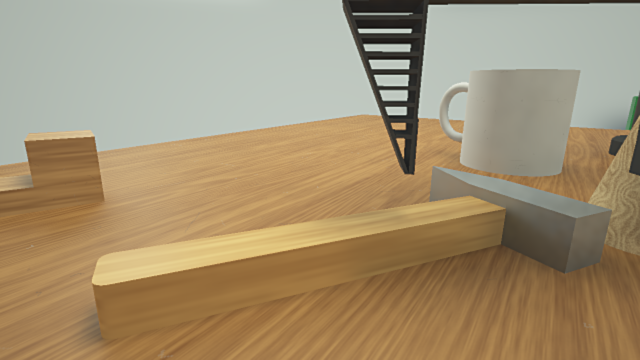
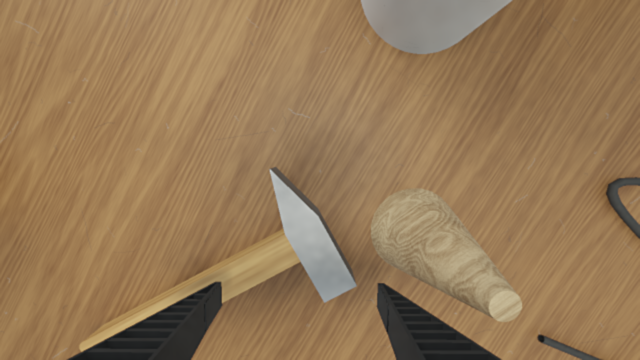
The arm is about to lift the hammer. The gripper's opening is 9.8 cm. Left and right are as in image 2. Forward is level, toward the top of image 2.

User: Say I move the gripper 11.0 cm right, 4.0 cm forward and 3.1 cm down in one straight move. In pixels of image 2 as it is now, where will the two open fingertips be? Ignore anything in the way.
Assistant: (385, 218) and (517, 220)

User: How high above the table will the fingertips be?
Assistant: 1.0 cm

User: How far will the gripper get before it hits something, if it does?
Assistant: About 1.6 cm

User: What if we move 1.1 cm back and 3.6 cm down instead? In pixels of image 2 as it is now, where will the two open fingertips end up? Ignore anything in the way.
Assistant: (239, 281) and (366, 282)

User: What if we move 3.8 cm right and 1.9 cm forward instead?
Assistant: (282, 264) and (438, 265)
